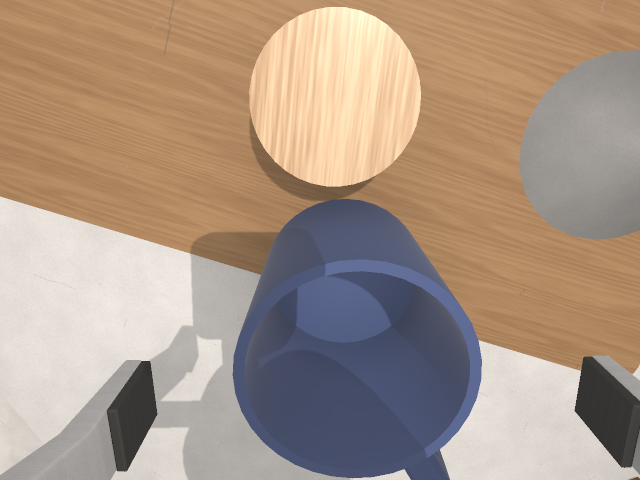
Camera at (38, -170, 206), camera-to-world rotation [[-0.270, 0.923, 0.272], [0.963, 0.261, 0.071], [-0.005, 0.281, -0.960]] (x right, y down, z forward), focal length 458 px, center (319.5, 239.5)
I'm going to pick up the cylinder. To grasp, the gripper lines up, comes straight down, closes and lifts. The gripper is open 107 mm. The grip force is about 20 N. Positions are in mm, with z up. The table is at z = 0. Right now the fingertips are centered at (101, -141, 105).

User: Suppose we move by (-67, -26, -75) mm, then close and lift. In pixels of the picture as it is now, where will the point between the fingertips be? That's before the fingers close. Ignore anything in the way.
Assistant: (332, 96)

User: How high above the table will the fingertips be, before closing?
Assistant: 30 mm

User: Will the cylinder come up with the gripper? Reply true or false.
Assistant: true
